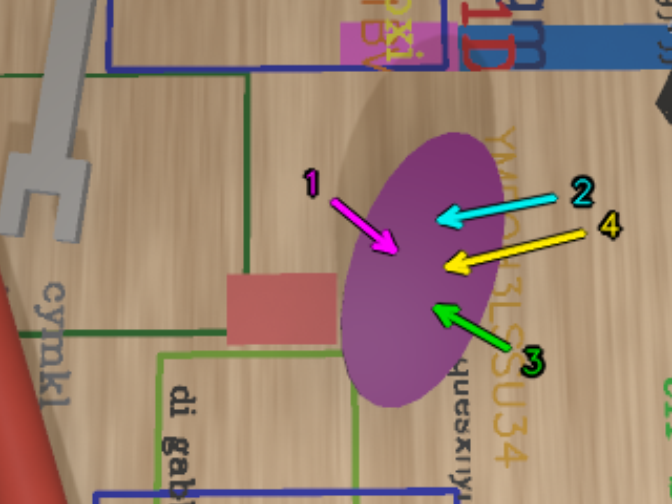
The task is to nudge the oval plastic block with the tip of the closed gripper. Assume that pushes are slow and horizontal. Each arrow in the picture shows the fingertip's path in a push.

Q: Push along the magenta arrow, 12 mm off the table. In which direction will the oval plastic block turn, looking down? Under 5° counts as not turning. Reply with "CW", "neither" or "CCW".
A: neither
